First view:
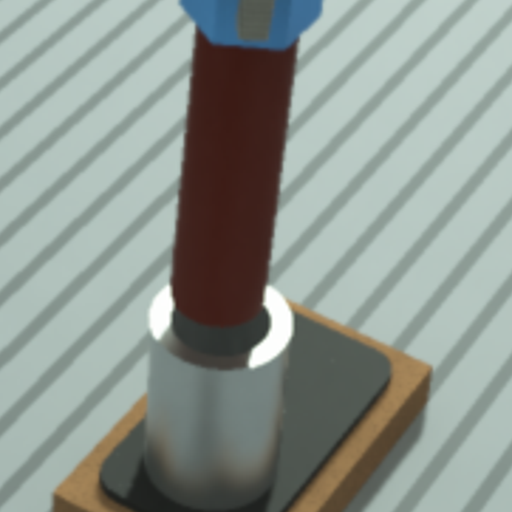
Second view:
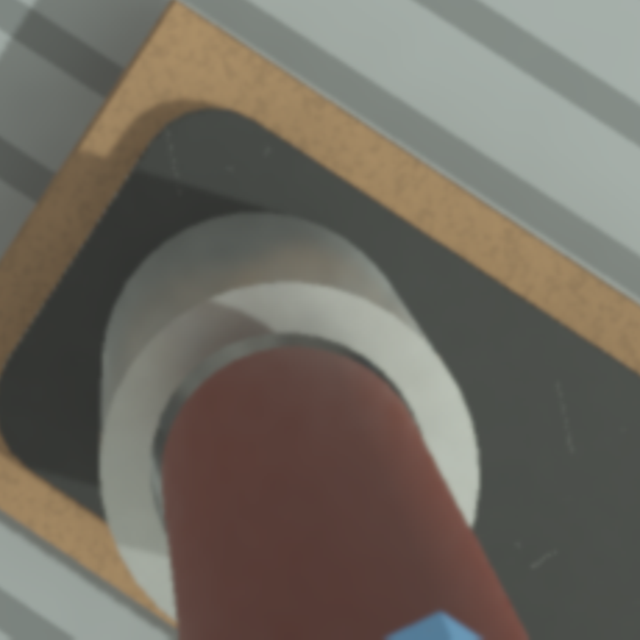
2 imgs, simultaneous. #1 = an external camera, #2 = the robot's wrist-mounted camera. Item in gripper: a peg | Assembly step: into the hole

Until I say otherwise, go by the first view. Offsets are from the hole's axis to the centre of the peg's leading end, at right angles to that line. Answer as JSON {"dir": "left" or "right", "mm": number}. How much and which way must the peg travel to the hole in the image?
{"dir": "right", "mm": 2}
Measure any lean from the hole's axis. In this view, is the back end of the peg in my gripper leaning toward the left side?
No
